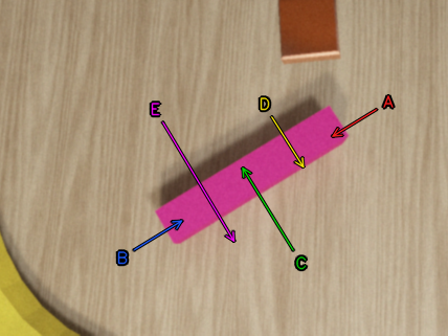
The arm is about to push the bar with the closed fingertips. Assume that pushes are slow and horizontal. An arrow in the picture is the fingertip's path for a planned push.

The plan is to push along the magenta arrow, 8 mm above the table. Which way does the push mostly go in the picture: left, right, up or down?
down

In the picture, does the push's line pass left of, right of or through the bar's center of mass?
Left of it

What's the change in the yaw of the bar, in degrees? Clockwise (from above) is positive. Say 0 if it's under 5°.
-38
